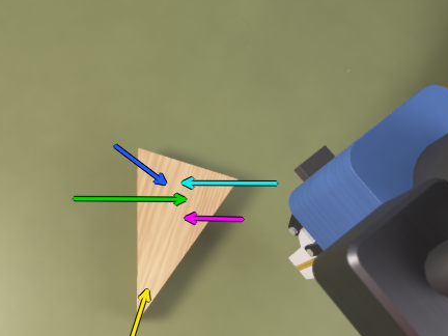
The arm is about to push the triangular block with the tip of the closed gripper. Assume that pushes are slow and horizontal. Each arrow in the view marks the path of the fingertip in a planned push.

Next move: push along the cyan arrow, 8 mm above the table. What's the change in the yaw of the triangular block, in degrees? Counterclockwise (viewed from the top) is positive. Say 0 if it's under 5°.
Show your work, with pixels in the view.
The push goes from (276, 183) to (183, 182).
In the view, it goes mostly left.
The center of mass is at (170, 218).
The push's line passes above the center of mass.
Pushing left, above the center of mass, turns it counterclockwise.
Answer: 26
